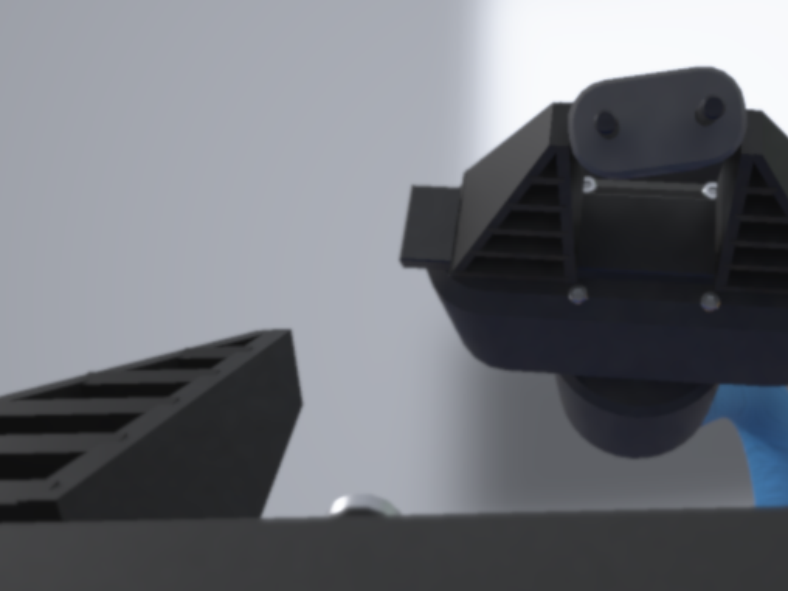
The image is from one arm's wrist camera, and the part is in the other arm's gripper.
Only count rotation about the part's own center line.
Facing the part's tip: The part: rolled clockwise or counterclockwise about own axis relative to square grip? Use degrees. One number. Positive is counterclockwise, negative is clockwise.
10
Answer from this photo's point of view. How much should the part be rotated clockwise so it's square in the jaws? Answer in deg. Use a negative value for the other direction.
10
